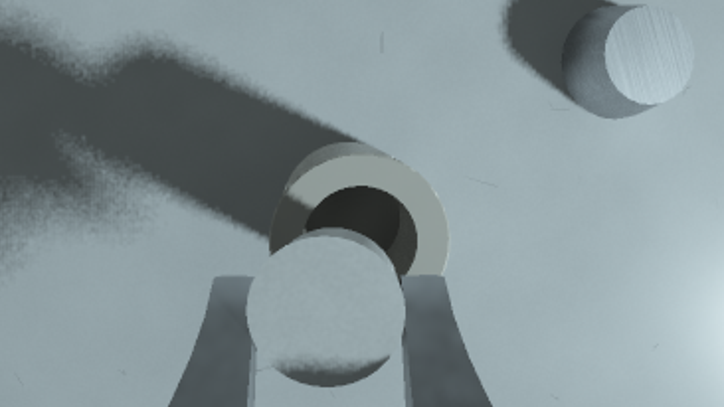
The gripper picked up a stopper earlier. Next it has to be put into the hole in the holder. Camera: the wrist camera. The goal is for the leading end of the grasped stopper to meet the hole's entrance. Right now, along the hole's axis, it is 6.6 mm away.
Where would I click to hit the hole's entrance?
(360, 242)
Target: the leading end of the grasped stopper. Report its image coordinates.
(338, 274)
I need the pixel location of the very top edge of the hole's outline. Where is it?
(360, 185)
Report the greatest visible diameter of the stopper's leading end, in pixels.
90 px
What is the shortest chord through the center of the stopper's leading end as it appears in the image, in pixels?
85 px
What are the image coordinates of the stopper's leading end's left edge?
(293, 273)
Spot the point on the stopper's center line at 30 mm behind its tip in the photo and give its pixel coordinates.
(325, 312)
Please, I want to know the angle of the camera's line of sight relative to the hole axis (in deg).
9°
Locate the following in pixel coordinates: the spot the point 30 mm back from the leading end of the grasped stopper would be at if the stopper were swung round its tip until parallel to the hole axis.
(344, 318)
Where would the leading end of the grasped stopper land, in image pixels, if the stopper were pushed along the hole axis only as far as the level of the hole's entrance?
(337, 267)
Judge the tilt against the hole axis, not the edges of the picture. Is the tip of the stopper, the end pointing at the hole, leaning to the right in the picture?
Yes
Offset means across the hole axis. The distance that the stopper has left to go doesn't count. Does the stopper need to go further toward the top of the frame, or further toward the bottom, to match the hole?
Further toward the top
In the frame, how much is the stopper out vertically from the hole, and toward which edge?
4.4 mm, toward the bottom edge
